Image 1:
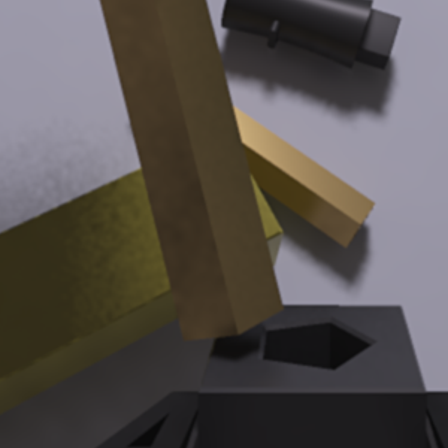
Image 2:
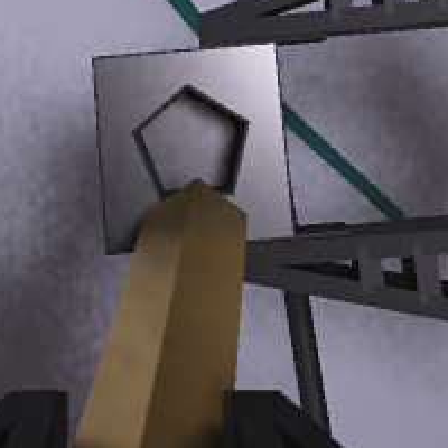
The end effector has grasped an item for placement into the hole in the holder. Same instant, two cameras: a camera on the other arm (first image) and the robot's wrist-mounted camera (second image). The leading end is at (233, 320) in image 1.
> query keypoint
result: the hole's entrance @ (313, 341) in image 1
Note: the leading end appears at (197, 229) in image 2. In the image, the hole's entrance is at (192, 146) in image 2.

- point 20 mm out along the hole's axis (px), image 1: (313, 201)
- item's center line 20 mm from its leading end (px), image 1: (198, 182)
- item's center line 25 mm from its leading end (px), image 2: (182, 305)
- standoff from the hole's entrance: 0.003 m
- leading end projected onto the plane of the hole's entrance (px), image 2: (197, 226)
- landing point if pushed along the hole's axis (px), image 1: (233, 340)
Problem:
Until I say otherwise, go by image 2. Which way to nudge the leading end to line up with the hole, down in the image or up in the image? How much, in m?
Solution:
0.011 m up
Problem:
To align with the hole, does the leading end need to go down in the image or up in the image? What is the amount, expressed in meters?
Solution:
0.011 m up
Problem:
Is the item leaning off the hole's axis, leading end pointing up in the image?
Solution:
yes
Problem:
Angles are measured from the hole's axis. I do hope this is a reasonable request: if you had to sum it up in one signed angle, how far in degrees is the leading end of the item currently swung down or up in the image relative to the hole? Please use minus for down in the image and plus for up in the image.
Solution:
+15°
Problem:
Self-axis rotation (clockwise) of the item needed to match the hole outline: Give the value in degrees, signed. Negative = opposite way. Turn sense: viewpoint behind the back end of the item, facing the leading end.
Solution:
-6
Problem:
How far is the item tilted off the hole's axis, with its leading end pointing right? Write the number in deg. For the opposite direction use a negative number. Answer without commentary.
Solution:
4
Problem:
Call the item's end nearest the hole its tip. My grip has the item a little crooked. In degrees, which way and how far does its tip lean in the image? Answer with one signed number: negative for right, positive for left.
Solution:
-4°
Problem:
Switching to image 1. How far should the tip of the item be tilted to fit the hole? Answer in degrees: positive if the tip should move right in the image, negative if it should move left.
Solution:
-14°
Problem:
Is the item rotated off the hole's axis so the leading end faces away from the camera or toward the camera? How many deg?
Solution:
7° toward
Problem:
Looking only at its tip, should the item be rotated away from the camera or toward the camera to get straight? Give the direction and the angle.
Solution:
Away from the camera, 7°
